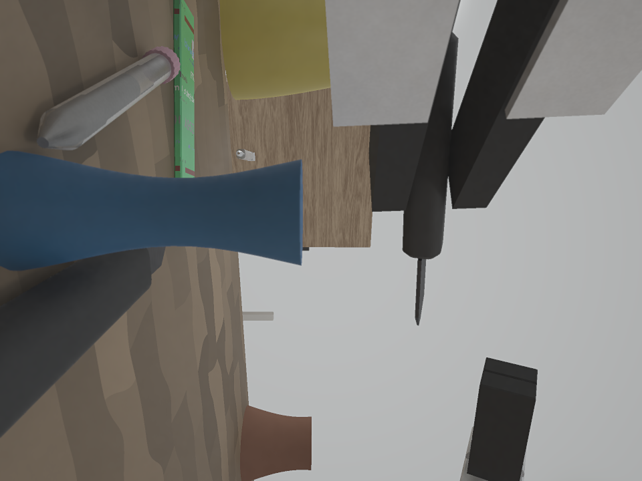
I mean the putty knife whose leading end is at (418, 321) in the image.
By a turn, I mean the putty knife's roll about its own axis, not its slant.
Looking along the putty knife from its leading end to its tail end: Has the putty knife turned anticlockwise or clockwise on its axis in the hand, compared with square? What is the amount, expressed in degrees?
17° anticlockwise
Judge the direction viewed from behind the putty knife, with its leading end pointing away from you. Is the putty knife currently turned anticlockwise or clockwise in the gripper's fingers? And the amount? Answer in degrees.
17° clockwise
